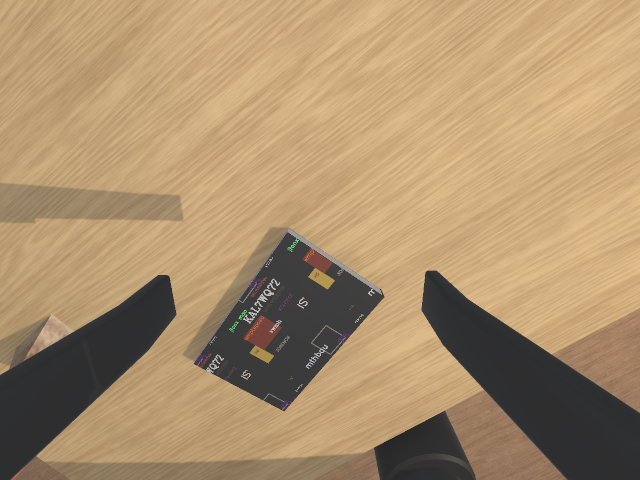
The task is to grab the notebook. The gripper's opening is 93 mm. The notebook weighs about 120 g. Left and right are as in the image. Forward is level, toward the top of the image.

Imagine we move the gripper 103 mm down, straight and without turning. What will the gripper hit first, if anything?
Nothing

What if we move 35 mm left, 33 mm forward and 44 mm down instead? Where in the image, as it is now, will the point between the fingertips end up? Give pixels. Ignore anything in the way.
(227, 187)

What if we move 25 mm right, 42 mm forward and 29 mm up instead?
(393, 195)
